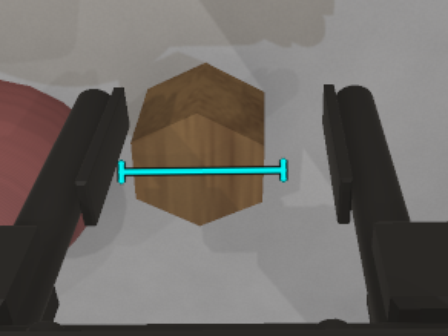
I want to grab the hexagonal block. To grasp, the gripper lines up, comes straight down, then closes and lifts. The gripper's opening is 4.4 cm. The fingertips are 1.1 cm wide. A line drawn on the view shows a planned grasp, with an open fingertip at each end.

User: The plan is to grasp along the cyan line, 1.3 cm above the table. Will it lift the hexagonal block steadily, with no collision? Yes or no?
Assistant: Yes
